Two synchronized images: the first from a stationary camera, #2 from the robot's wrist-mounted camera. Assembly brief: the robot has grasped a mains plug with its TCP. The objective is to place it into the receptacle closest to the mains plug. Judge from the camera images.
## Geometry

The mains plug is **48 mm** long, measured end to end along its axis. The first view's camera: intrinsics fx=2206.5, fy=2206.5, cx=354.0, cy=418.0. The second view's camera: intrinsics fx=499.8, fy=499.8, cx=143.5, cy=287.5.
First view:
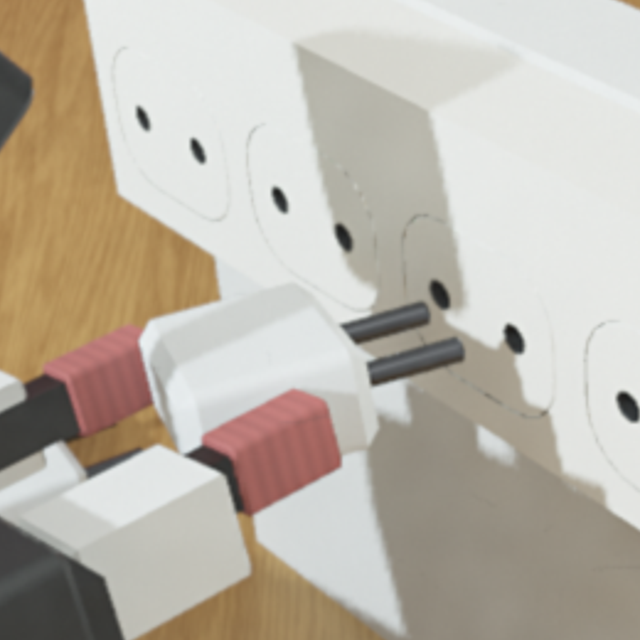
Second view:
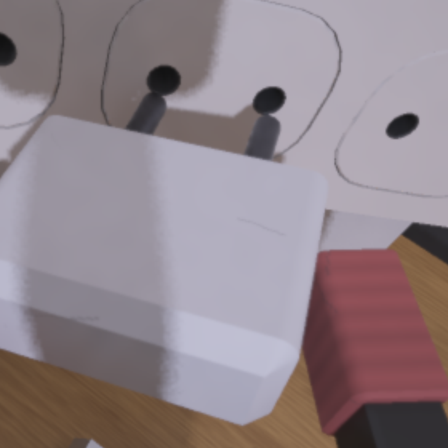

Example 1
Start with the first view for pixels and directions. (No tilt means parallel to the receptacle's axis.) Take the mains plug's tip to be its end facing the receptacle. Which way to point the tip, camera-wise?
Away from the camera.
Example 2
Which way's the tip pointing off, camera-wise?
Toward the camera.
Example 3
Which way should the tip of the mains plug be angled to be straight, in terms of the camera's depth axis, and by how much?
Away from the camera, 18°
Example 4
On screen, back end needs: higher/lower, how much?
Lower, 11°
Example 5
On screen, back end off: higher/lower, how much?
Higher, 11°
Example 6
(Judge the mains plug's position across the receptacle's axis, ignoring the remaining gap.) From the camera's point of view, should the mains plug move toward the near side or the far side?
Toward the near side.
